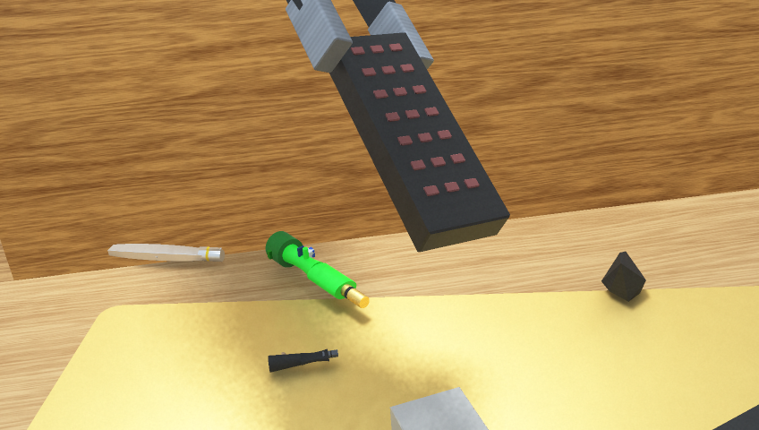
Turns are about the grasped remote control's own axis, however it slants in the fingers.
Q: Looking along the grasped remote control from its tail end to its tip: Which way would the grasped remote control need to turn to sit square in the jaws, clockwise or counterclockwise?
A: Counterclockwise

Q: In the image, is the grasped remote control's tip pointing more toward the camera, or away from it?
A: Toward

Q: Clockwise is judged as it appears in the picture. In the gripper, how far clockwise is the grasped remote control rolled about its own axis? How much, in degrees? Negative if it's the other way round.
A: -19.1

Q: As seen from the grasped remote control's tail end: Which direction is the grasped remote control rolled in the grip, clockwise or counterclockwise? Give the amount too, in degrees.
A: 19.1 deg clockwise

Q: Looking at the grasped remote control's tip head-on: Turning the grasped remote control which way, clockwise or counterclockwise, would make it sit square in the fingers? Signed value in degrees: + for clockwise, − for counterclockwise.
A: 19.1
